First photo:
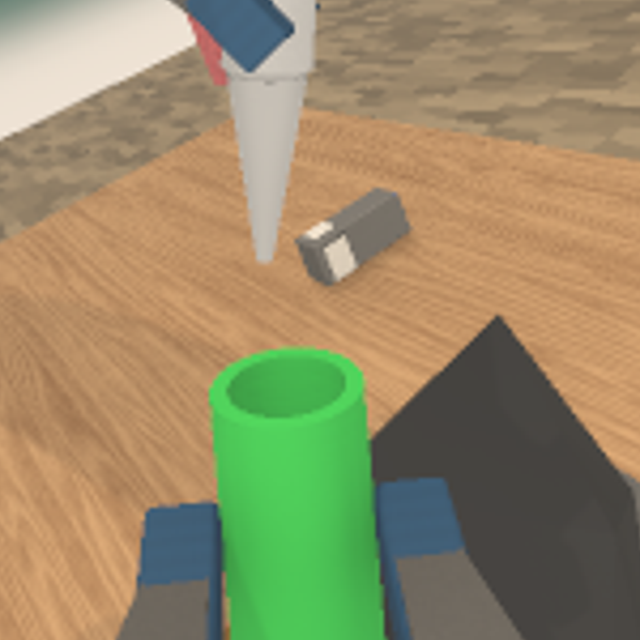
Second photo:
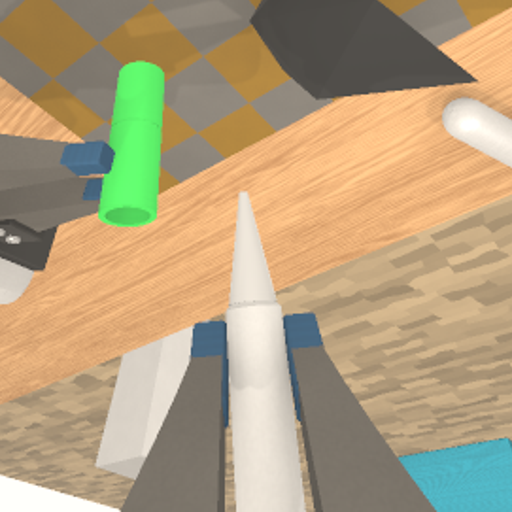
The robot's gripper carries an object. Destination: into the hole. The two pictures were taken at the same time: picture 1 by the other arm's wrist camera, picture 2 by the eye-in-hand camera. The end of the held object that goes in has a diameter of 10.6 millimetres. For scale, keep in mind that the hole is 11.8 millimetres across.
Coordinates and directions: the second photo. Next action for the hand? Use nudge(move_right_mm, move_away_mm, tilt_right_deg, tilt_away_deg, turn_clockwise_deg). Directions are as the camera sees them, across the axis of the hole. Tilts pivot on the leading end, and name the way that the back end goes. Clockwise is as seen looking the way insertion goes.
nudge(-29.6, 13.3, -1, -6, 0)
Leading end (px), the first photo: (264, 259)
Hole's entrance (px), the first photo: (286, 384)
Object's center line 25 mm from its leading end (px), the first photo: (267, 72)
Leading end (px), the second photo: (243, 192)
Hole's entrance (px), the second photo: (127, 216)
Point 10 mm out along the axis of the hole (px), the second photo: (123, 255)
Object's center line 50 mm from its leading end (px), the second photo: (266, 457)
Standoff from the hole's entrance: 0.3 mm
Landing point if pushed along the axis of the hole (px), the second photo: (243, 191)
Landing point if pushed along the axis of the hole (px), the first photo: (264, 261)
